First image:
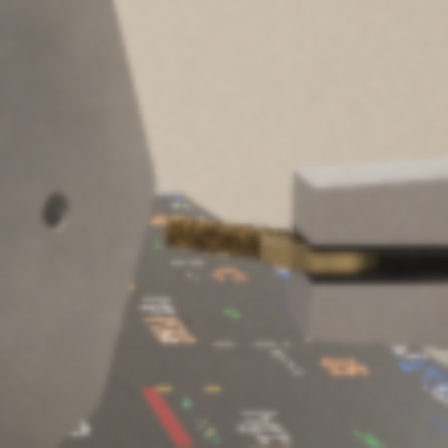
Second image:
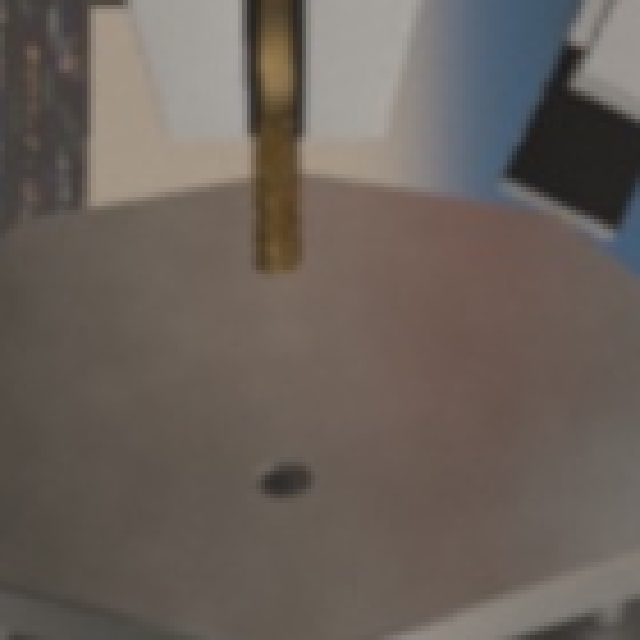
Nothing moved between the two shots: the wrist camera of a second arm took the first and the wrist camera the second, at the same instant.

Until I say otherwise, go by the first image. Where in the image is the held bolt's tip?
(171, 231)
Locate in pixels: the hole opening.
(56, 212)
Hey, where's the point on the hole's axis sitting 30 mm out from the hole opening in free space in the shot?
(210, 232)
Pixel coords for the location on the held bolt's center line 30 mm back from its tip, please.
(350, 254)
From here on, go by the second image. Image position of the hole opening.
(282, 479)
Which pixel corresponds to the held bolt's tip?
(277, 265)
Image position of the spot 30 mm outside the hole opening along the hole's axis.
(278, 233)
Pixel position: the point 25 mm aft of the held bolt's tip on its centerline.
(274, 34)
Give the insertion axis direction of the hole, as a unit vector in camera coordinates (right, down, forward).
[-0.03, 0.88, 0.48]
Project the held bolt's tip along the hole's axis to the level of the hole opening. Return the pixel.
(281, 464)
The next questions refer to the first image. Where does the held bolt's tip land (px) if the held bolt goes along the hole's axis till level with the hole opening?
(44, 214)
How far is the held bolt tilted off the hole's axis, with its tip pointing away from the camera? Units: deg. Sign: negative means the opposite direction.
0.0
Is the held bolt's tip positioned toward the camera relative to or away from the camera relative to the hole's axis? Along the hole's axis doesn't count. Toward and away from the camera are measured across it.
toward
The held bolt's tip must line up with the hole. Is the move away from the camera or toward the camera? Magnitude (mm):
away, 2.7 mm
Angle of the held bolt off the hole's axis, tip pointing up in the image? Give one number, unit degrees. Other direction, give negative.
0.0
